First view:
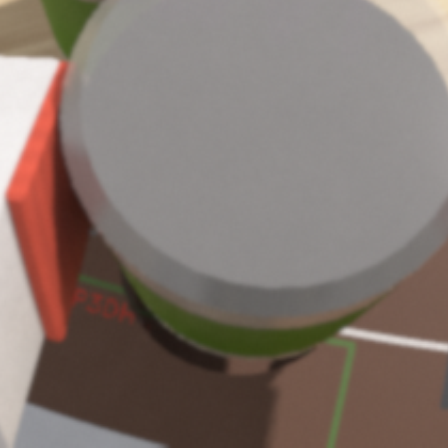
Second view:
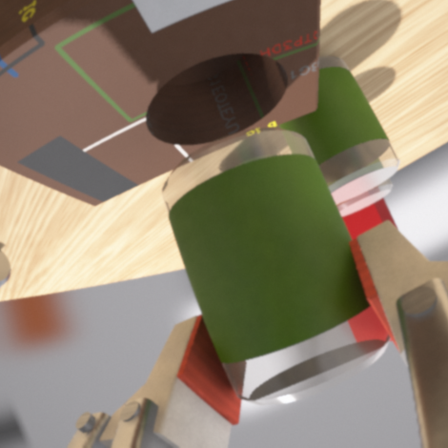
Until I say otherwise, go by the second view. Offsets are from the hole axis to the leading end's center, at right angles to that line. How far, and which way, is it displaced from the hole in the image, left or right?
1.9 mm left
